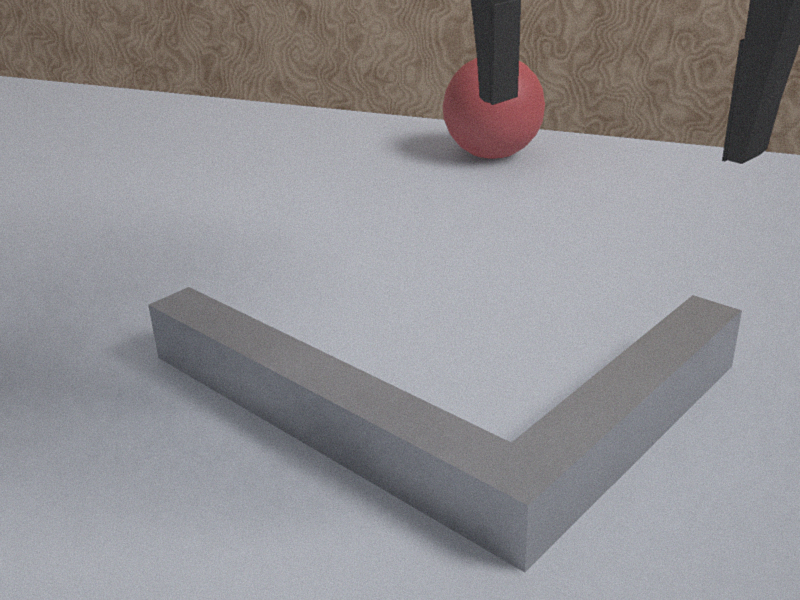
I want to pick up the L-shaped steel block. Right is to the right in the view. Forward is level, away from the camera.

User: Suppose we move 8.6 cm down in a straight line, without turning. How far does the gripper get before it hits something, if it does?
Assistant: All the way
